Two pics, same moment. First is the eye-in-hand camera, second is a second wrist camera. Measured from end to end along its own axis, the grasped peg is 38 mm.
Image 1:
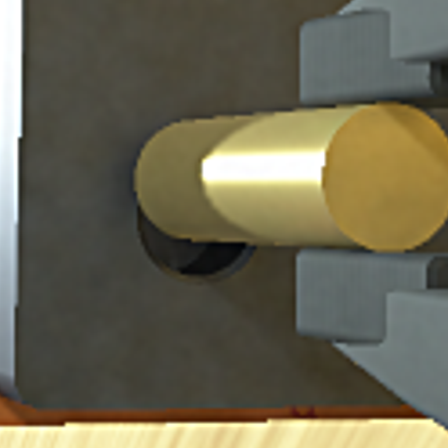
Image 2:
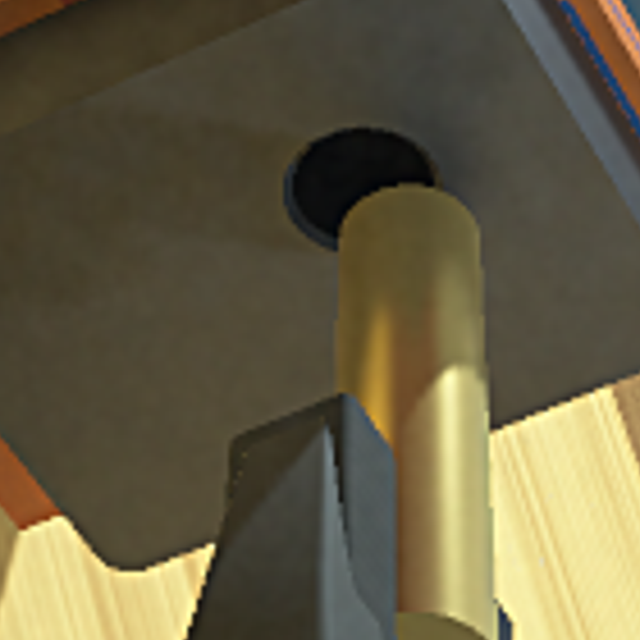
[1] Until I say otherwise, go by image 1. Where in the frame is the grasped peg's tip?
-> x=191, y=179
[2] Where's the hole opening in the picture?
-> x=200, y=217
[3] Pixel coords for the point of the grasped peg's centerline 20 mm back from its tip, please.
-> x=284, y=178
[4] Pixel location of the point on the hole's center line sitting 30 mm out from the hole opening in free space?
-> x=345, y=222
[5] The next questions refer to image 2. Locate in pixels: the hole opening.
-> x=362, y=192
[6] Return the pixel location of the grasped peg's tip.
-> x=409, y=241
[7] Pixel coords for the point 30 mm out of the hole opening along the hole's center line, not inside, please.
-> x=362, y=505
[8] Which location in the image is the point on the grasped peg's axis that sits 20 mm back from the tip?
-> x=412, y=447
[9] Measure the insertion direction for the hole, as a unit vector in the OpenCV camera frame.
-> [0.00, -0.51, 0.86]
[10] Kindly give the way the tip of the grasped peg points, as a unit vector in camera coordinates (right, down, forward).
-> [0.01, -0.51, 0.86]
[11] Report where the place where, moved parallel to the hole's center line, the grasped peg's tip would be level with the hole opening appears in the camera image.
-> x=408, y=212
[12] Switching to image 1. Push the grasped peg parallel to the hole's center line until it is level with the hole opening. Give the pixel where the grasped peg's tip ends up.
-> x=178, y=180
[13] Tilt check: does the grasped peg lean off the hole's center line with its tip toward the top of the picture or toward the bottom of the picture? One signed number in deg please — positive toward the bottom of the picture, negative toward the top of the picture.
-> -0.1
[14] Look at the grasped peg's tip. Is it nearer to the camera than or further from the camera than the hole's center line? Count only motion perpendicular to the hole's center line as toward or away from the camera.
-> nearer
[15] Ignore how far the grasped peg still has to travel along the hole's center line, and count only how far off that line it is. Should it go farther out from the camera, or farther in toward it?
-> Farther out from the camera, 1.9 mm.
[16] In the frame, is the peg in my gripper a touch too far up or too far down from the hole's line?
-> up
